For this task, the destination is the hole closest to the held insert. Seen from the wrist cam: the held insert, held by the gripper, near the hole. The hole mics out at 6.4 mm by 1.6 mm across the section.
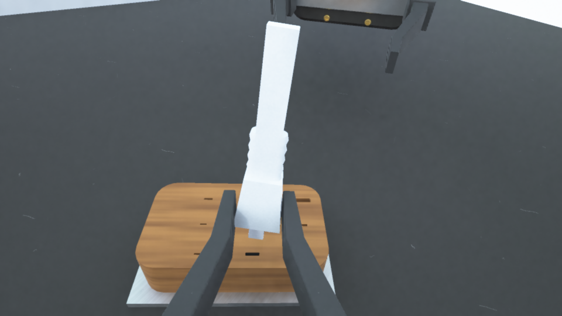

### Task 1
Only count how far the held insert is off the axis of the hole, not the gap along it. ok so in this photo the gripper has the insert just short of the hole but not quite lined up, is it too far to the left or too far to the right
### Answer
too far to the right
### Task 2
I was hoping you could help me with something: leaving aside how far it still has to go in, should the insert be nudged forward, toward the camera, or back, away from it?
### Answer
back
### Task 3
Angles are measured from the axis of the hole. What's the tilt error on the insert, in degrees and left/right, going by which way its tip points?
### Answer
5° left
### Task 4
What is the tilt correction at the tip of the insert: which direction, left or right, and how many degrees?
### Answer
Right, 5°
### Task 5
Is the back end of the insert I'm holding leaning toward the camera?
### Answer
No.
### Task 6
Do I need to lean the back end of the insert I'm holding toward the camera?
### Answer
Yes.
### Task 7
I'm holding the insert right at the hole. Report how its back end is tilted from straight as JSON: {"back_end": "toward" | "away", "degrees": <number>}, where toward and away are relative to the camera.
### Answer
{"back_end": "away", "degrees": 7}
